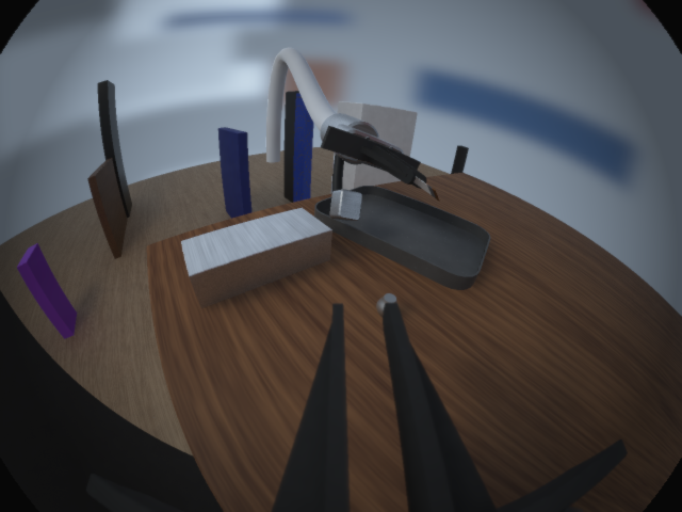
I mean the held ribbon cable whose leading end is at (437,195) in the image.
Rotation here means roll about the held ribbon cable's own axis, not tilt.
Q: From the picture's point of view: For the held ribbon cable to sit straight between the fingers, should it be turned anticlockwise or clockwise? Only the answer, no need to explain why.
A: anticlockwise
